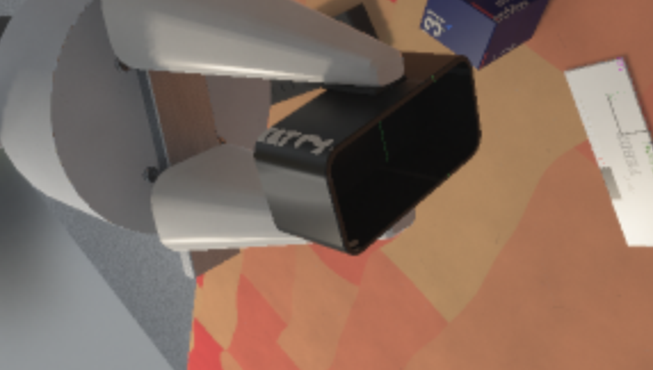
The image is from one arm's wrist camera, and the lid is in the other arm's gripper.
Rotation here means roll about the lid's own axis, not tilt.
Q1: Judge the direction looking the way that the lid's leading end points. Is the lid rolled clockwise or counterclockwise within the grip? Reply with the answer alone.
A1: Clockwise

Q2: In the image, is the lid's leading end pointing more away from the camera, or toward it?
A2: Toward
